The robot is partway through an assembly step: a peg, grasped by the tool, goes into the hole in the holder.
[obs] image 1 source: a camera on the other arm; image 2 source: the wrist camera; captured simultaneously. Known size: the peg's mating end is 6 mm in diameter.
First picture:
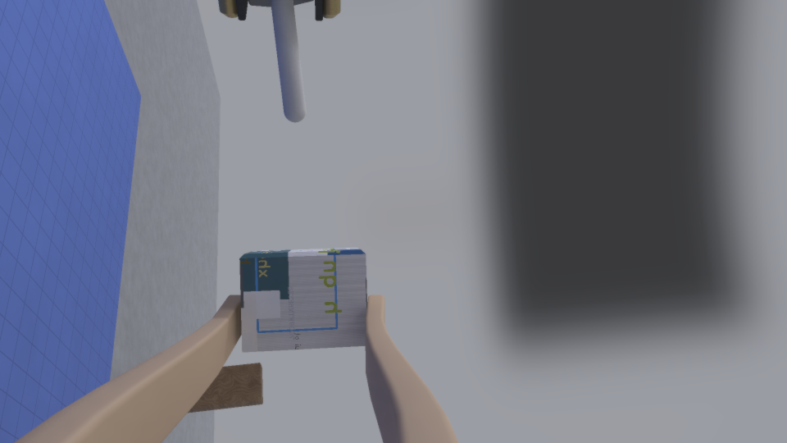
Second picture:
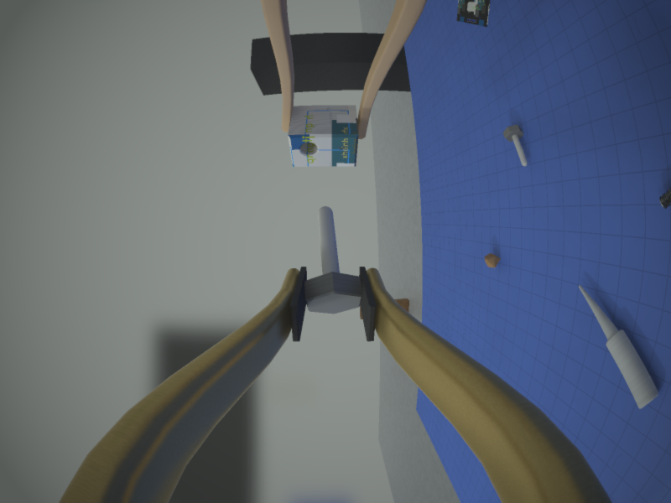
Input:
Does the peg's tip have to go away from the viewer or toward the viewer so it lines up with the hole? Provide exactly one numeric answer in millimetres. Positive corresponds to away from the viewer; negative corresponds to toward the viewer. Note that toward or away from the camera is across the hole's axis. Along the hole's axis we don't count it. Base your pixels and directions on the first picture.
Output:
0.4
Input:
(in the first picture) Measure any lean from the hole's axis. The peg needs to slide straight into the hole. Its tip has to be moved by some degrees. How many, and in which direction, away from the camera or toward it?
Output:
4 degrees, toward the camera.
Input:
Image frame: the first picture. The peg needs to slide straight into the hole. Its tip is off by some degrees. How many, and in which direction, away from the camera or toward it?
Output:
4 degrees, away from the camera.
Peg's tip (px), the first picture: (296, 122)
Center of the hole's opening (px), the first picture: (329, 249)
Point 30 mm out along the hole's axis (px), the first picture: (326, 140)
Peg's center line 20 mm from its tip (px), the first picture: (287, 47)
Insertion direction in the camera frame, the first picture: [0.03, 1.00, -0.01]
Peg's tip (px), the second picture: (324, 208)
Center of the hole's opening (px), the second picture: (309, 149)
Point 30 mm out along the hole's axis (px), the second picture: (305, 199)
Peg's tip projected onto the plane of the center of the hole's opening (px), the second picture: (325, 148)
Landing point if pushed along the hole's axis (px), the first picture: (299, 250)
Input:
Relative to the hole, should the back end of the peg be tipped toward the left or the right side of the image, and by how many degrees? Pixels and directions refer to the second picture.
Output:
Toward the left side, 5 degrees
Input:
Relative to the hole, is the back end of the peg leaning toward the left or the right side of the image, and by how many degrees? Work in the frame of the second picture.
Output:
Toward the right side, 5 degrees
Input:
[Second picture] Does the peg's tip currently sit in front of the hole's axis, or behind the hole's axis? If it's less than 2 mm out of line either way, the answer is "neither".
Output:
neither
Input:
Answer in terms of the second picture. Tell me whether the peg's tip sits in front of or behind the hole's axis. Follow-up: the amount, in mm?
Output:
In front, 1.1 mm
